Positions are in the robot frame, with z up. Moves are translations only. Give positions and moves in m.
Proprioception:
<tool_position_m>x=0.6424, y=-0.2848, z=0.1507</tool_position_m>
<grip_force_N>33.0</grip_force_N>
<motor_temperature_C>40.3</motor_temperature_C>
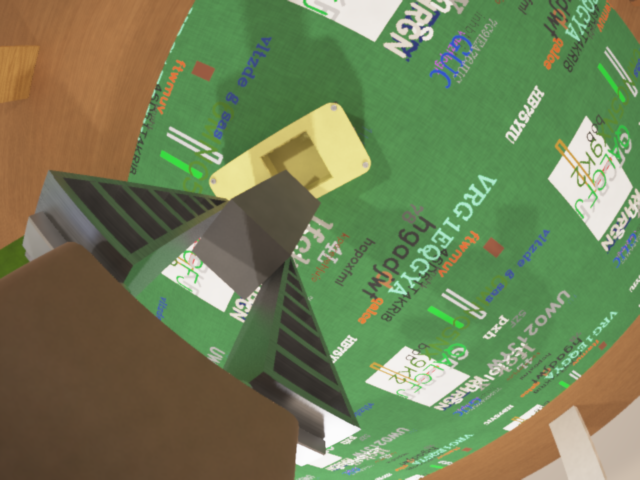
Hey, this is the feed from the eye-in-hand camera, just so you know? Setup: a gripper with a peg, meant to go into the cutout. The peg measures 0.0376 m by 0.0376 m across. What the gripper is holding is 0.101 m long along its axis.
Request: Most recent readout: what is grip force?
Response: 33.0 N
